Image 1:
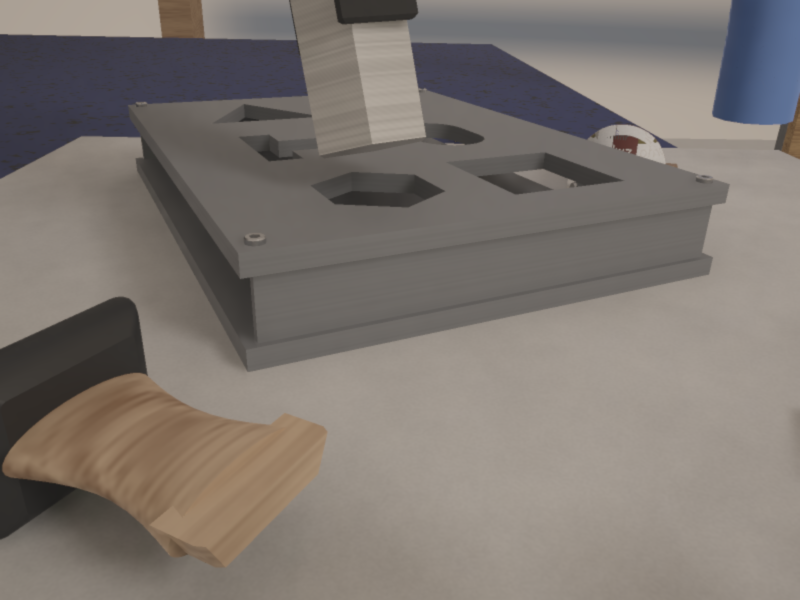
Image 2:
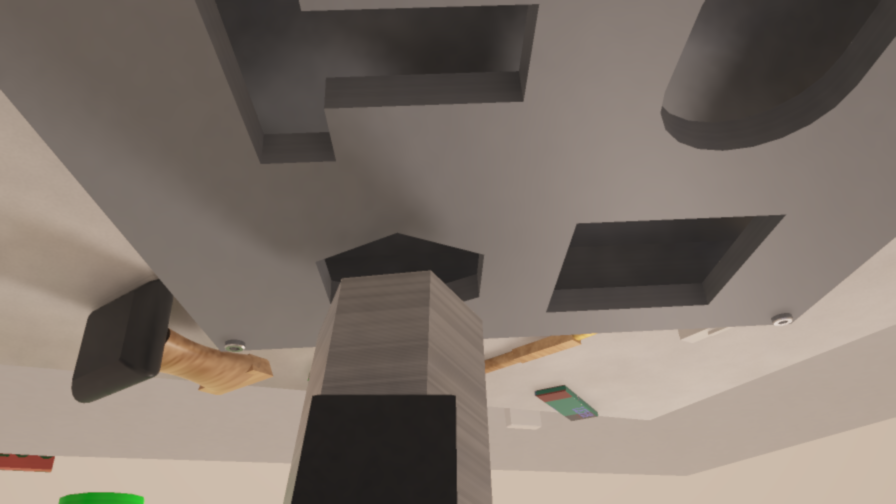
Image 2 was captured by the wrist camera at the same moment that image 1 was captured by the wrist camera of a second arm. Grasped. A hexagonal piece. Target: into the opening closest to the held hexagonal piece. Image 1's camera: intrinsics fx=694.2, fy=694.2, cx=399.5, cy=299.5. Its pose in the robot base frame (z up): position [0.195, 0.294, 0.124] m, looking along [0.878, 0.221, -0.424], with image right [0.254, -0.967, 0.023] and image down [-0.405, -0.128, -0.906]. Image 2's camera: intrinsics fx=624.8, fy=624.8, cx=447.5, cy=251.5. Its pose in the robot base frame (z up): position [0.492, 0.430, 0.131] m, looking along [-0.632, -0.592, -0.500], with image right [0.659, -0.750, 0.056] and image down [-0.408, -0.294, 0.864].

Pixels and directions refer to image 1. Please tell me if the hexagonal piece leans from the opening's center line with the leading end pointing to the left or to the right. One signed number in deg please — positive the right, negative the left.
11
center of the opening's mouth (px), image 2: (402,280)
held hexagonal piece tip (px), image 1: (372,148)
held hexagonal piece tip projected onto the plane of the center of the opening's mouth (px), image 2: (398,277)
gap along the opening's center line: 12.0 mm
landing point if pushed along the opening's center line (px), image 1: (372,187)
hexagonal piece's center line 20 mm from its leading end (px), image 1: (360,79)
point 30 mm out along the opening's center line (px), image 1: (378,86)
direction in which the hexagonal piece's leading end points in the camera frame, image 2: [0.00, -0.65, 0.76]

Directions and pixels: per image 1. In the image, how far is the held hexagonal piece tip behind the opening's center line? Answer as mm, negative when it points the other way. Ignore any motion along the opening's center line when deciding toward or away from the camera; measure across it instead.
1.2

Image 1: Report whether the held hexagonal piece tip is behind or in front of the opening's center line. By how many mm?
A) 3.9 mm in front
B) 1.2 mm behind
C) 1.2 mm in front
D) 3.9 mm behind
B

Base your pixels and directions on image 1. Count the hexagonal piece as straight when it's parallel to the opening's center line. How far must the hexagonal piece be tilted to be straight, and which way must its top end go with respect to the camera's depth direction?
16 degrees, top end toward the camera

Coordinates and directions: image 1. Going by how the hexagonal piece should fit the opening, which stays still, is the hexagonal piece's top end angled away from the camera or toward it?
The top end is angled 16 degrees away from the camera.
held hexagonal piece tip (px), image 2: (399,326)
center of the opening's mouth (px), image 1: (377,188)

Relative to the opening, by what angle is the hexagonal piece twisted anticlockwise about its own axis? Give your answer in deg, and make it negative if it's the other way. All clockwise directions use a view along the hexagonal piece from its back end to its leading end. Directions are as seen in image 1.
-23
